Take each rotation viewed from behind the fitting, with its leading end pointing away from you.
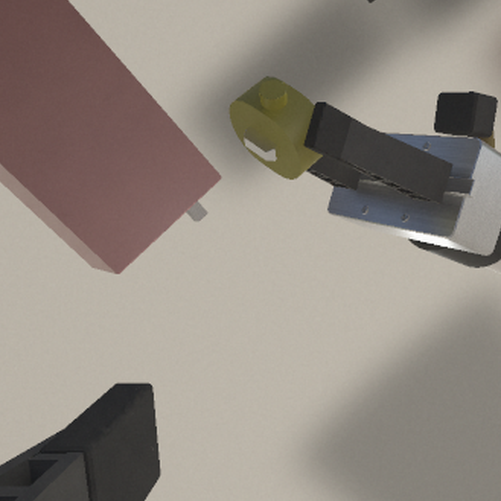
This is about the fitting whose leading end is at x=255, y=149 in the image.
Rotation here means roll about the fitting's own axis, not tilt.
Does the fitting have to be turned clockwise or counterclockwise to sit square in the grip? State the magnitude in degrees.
31.6 degrees clockwise

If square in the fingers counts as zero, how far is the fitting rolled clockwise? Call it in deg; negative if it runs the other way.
-31.6
